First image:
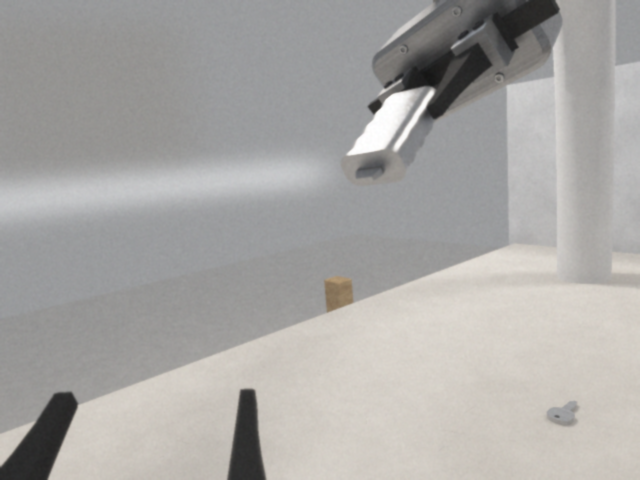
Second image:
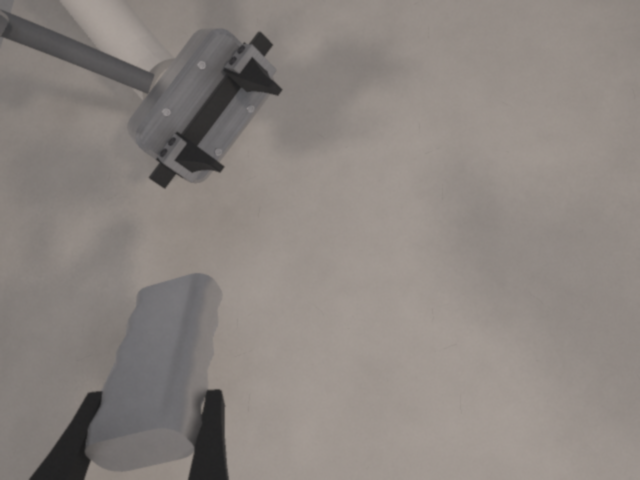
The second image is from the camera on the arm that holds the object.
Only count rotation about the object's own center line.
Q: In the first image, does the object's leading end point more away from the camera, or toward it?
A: Toward
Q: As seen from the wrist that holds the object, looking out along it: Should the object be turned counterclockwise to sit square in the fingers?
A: No
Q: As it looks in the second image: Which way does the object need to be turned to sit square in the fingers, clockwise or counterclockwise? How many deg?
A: Clockwise, 17°
